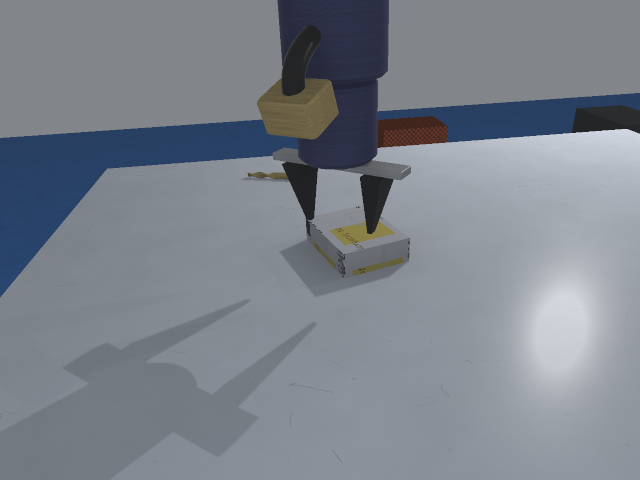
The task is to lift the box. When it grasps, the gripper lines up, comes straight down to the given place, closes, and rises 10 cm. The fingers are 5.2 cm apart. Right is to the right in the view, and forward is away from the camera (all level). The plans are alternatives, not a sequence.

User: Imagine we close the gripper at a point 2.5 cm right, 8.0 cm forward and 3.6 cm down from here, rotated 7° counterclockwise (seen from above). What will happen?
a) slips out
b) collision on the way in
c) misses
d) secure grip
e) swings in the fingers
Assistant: a

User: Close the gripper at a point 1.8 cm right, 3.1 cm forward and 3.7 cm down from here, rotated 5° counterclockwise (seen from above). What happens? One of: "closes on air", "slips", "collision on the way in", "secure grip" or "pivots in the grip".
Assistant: collision on the way in

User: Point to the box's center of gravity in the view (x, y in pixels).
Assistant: (355, 238)

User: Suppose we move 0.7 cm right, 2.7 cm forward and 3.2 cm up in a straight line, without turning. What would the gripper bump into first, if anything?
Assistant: Nothing
